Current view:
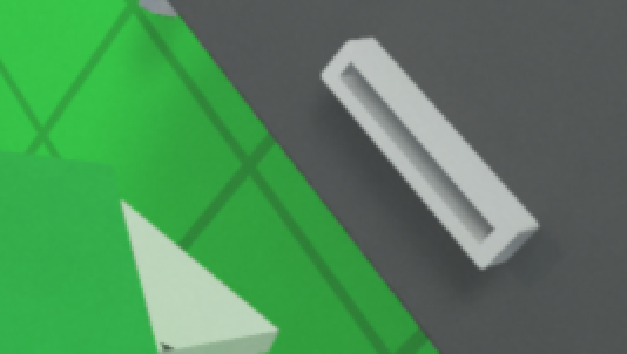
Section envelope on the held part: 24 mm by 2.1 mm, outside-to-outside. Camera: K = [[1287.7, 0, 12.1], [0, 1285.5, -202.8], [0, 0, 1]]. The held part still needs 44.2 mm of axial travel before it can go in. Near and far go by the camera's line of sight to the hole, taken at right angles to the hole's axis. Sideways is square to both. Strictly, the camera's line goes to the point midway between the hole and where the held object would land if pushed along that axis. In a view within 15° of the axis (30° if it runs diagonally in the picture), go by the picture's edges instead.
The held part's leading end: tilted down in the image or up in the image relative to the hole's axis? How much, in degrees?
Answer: 5° down
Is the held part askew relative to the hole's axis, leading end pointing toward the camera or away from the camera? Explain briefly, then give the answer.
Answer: Leading end at [173, 255]
10 mm back along its center line: [108, 260]
If it were straight, that would be at [94, 275]
The difference has a component of 15.3 px toward the camera
At about 7.75 px/mm, that's 15.3 / 7.75 = 2.0 mm
Its rear end leans asin(2.0 / 10) = 12° that way, so its leading end points away from the camera
=> away
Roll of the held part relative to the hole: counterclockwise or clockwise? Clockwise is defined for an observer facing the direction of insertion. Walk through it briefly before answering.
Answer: Across its leading end, its midline runs from [168, 265] to [177, 245]
Matched to the hole, that would run from [165, 262] to [180, 248]
So it's rolled about 17° counterclockwise
=> counterclockwise
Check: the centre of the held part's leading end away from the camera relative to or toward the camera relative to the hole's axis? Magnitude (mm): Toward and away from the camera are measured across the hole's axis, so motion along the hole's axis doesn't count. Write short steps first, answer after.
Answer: Leading end at [173, 255], hole at [412, 148]
Gap along the axis ≈ 44.2 mm
Pushed straight in, it lands at [438, 187]
Its miss has a component of 12.8 px toward the camera
Scale that way ≈ 7.41 px/mm
Offset = 12.8 / 7.41 = 1.7 mm
=> 1.7 mm toward
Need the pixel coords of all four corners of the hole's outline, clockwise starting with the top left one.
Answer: [350, 61], [495, 229], [480, 245], [338, 76]
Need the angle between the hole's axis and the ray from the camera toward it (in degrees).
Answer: 34
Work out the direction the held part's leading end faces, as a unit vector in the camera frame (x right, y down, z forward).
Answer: [0.64, 0.21, 0.73]
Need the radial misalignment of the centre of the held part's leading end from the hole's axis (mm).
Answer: 5.0
